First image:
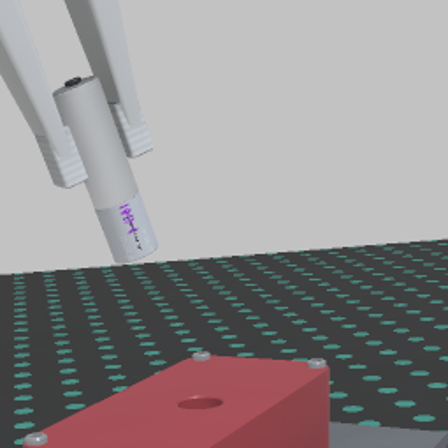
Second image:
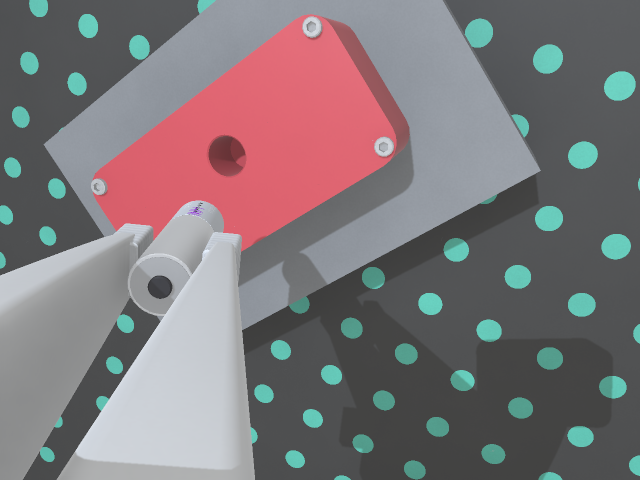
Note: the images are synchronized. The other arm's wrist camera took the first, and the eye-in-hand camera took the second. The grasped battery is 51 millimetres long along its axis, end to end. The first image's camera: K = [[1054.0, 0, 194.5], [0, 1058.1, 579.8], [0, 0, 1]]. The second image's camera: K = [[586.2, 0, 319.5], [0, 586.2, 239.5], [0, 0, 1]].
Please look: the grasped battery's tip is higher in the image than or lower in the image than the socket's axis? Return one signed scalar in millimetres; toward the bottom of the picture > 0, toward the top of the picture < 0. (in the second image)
16.7
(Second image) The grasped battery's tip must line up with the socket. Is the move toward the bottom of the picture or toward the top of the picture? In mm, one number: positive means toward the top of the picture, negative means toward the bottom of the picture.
16.7
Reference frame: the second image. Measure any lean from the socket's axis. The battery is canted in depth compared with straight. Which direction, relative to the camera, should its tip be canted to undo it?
Toward the camera
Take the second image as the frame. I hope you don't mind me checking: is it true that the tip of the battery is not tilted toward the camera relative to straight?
Yes
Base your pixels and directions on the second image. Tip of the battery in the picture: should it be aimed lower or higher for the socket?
lower
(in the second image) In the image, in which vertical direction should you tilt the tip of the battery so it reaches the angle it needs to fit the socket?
Down
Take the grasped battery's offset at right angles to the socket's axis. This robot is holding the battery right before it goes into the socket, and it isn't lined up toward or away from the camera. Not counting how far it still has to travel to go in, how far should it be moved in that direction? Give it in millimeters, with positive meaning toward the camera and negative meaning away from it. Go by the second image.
-6.0 mm
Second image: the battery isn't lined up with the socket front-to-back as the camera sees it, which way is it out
forward, toward the camera
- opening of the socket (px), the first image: [200, 402]
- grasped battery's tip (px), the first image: [136, 254]
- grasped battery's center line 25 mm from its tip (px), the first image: [106, 172]
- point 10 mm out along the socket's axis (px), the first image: [198, 371]
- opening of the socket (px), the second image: [226, 156]
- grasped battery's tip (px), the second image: [199, 224]
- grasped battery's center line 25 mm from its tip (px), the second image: [183, 250]
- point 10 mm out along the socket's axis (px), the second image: [214, 160]
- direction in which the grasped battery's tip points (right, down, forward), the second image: [-0.03, -0.29, 0.96]
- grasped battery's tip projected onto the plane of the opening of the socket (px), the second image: [258, 193]
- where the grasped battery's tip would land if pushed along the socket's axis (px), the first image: [147, 400]
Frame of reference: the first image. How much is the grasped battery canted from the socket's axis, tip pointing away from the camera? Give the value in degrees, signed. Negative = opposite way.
8
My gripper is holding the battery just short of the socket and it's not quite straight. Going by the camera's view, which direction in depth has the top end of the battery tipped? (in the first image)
Toward the camera
